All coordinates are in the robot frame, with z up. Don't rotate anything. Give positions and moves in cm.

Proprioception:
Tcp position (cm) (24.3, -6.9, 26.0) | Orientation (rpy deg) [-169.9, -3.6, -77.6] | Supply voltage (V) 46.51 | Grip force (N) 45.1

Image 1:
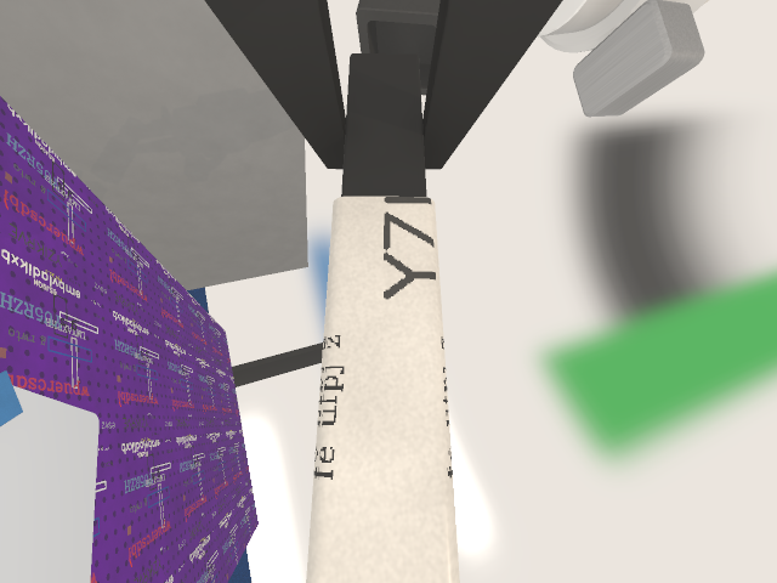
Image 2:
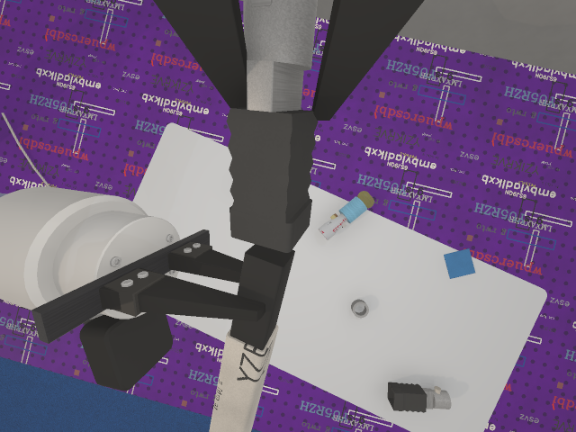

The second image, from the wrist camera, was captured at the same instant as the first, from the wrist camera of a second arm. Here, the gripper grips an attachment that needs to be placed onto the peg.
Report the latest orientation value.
[-169.9, -3.6, -77.6]

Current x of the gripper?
24.3 cm
